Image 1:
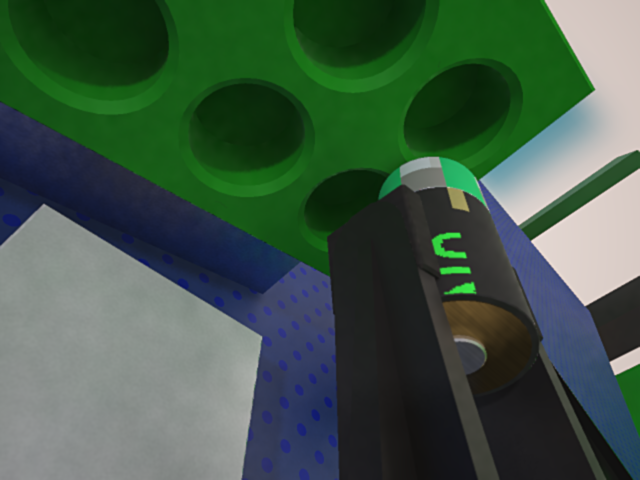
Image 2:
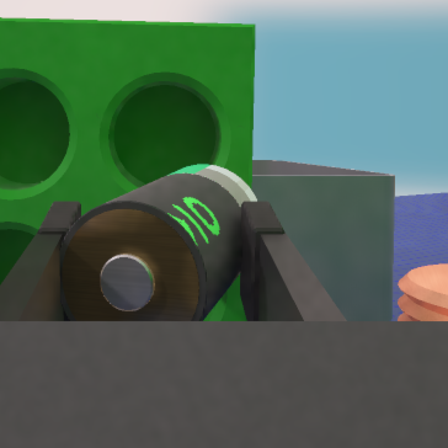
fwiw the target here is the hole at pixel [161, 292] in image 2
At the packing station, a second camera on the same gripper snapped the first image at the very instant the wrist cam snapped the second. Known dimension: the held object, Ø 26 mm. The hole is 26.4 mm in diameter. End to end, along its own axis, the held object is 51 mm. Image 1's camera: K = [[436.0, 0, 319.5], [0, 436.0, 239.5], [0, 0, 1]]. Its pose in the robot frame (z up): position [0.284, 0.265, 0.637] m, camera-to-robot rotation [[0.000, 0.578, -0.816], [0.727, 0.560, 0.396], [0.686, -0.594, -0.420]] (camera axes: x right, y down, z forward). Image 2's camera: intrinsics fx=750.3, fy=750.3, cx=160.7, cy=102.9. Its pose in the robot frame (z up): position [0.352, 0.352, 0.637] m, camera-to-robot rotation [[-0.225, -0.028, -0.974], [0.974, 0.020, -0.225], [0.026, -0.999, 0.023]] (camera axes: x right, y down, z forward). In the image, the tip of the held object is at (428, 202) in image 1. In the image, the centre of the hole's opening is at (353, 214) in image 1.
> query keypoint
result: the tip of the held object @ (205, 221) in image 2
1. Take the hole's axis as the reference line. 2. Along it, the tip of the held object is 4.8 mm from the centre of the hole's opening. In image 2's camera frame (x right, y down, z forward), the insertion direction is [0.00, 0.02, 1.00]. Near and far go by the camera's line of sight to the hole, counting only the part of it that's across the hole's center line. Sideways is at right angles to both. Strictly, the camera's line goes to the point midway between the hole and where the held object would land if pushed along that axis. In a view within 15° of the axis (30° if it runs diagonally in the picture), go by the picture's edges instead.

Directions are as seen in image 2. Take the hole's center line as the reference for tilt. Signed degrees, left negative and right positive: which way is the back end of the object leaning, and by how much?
-18°
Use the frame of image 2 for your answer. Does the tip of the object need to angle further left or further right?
Further left
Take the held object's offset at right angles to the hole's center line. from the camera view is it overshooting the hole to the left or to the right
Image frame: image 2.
to the right
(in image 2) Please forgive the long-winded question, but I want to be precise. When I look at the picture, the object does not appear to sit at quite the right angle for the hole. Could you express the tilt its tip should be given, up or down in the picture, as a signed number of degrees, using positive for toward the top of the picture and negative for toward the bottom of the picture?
-4°
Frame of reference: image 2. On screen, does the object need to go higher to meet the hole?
No
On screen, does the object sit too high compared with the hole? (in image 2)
Yes
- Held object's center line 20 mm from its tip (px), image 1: (436, 247)
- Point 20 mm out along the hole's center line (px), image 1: (371, 268)
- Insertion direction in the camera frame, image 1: [-0.16, -0.69, 0.71]
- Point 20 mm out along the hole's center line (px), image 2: (160, 314)
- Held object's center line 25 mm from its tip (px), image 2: (173, 246)
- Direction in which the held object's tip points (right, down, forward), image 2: [0.30, -0.04, 0.95]
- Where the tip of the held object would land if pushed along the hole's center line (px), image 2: (204, 219)
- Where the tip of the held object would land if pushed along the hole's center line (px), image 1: (422, 191)
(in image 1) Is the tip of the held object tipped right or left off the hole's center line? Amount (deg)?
10° right
